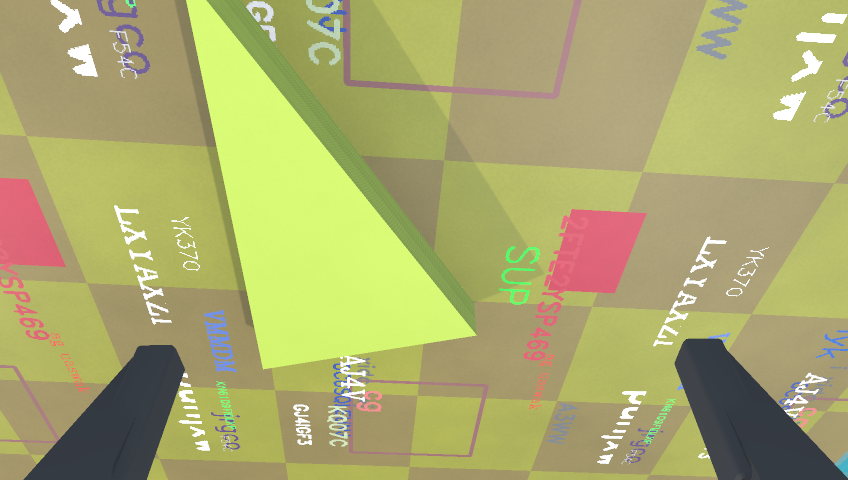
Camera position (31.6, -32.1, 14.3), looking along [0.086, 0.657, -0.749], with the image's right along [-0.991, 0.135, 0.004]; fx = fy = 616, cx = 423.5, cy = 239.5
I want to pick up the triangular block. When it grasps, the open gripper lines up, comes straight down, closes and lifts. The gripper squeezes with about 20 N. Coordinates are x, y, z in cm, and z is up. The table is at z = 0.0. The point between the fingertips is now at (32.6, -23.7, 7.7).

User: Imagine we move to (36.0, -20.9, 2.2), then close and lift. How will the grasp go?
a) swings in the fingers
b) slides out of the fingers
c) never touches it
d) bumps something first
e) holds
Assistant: c
